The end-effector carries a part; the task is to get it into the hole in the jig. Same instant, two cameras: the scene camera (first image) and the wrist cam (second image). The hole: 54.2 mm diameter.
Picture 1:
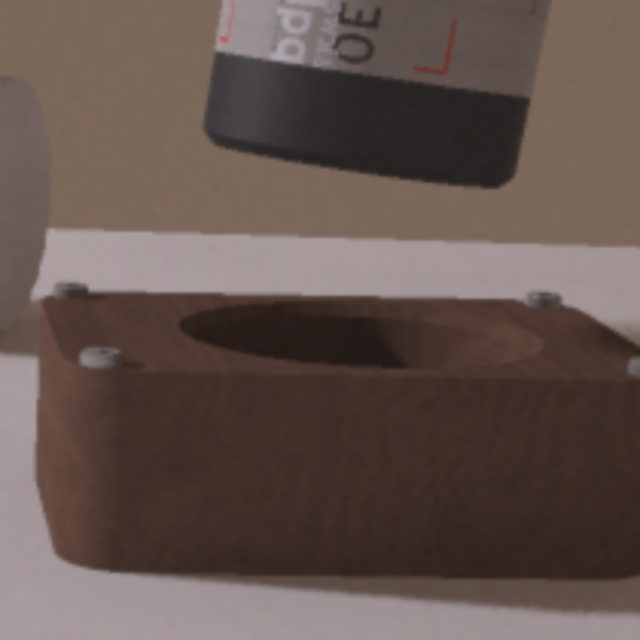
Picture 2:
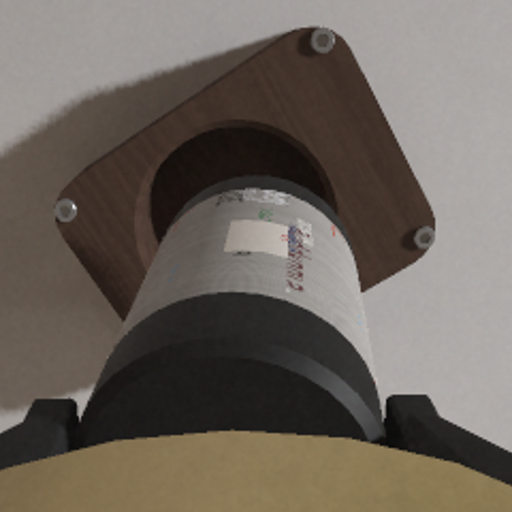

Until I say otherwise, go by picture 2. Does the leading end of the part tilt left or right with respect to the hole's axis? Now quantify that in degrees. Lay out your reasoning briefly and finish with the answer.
Leading end at (256, 271)
50 mm back along its center line: (245, 358)
If it were straight, that would be at (265, 337)
The difference has a component of 19.4 px left
At about 4.93 px/mm, that's 19.4 / 4.93 = 3.9 mm
Its back end leans asin(3.9 / 50) = 4° that way, so its leading end points right
Answer: 4 degrees right
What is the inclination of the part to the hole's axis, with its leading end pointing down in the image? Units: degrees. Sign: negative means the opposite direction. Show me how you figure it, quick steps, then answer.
Leading end at (256, 271)
50 mm back along its center line: (245, 358)
If it were straight, that would be at (265, 337)
The difference has a component of 21.3 px down in the image
At about 4.62 px/mm, that's 21.3 / 4.62 = 4.6 mm
Its back end leans asin(4.6 / 50) = 5° that way, so its leading end points up in the image
Answer: -5
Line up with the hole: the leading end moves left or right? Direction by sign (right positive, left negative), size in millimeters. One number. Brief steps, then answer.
Leading end at (256, 271), hole at (236, 227)
Gap along the axis ≈ 25.6 mm
Pushed straight in, it lands at (254, 248)
Its miss has a component of 17.6 px right
Scale that way ≈ 3.49 px/mm
Offset = 17.6 / 3.49 = 5.0 mm
Answer: -5.0
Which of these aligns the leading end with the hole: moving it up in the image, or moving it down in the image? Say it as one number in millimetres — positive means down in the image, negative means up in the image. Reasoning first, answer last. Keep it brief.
Leading end at (256, 271), hole at (236, 227)
Gap along the axis ≈ 25.6 mm
Pushed straight in, it lands at (254, 248)
Its miss has a component of 20.6 px down in the image
Scale that way ≈ 3.48 px/mm
Offset = 20.6 / 3.48 = 5.9 mm
Answer: -5.9
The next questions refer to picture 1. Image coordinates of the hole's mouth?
(358, 332)
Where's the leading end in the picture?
(355, 165)
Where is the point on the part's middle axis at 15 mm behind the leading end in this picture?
(373, 69)
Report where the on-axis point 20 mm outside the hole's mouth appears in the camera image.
(369, 206)
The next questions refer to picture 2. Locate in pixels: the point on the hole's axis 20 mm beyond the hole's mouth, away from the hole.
(237, 244)
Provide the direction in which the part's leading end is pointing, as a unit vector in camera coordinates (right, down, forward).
[0.07, -0.50, 0.86]
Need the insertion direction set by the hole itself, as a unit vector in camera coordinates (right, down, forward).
[-0.01, -0.42, 0.91]
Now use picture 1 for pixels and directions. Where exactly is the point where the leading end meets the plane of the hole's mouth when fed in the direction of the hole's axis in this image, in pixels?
(342, 324)
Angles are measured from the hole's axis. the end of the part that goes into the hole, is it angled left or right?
left
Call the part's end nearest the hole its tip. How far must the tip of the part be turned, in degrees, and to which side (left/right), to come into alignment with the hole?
6 degrees, right
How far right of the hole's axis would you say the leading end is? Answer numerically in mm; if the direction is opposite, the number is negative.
-2.7
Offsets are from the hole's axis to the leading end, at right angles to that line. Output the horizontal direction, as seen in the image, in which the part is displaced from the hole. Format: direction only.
left
